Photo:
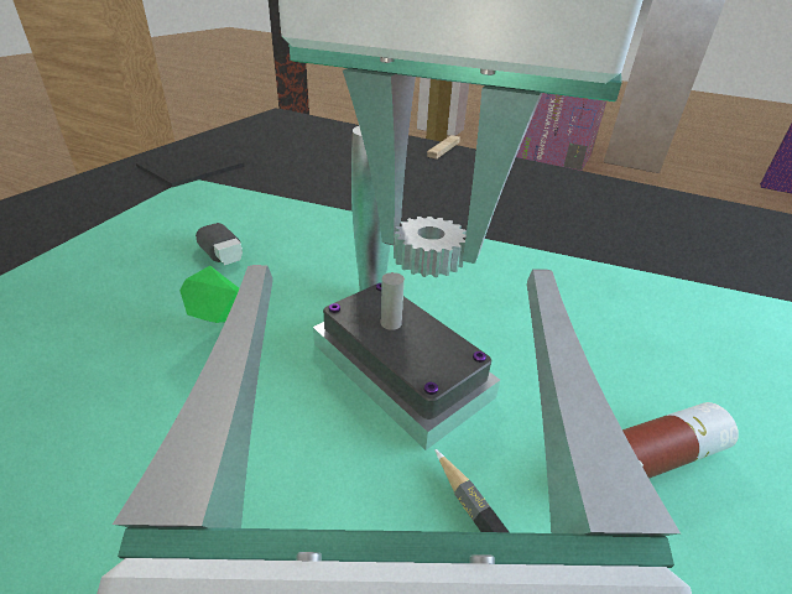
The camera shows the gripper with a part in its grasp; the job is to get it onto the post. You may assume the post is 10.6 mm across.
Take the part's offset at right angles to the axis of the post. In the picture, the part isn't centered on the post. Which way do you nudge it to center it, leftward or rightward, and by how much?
Leftward, 16 mm
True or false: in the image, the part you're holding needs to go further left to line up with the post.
True
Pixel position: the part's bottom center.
[428, 257]
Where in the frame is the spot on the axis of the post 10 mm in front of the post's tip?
[394, 260]
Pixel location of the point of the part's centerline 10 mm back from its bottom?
[430, 238]
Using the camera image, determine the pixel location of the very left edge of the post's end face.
[382, 277]
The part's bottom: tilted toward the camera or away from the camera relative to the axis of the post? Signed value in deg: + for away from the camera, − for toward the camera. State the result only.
0
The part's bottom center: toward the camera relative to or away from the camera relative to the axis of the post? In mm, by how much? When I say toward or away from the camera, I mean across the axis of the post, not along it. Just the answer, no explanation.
Toward, 4 mm
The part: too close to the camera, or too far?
Too close
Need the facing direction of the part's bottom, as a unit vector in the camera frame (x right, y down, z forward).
[-0.04, 0.81, 0.59]
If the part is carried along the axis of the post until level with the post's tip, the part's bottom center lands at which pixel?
[426, 285]
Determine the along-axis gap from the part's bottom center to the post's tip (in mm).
15 mm
